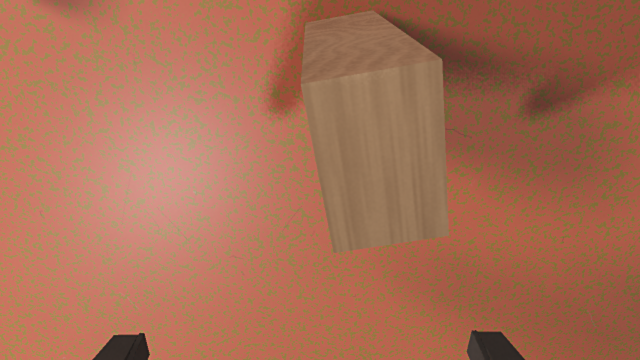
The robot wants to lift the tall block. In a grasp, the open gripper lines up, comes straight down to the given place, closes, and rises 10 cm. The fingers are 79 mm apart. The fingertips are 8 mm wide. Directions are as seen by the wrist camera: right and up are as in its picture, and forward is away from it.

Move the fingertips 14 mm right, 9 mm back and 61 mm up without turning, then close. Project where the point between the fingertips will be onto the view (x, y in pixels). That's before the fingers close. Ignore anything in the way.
(370, 84)

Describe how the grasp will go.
It's held firmly, and lifts cleanly.

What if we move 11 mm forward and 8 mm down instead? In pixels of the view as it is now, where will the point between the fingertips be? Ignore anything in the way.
(310, 355)

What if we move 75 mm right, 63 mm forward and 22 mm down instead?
(503, 336)

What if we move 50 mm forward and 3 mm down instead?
(312, 298)

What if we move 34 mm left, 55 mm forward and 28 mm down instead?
(224, 359)

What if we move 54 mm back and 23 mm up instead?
(298, 325)
